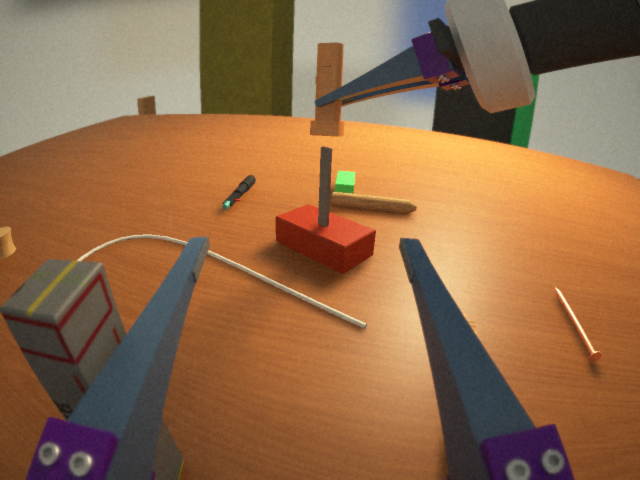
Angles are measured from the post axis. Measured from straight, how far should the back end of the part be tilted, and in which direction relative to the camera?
8°, toward the camera
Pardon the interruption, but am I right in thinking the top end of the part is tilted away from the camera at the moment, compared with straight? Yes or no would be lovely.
Yes
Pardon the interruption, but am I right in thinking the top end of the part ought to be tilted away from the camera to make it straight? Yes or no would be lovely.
No
